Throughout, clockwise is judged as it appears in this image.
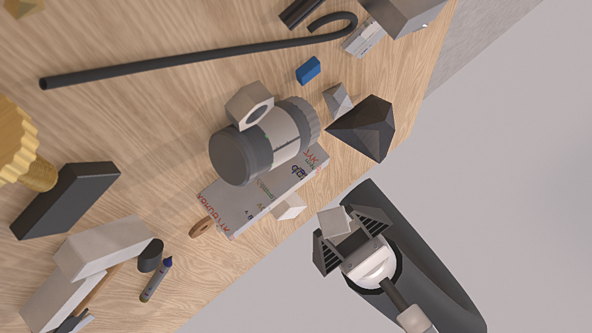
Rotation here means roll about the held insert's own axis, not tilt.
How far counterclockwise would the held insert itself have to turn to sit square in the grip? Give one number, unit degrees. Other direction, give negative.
+22.6
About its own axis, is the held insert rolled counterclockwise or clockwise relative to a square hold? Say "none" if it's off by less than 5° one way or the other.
clockwise
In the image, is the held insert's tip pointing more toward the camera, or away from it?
toward
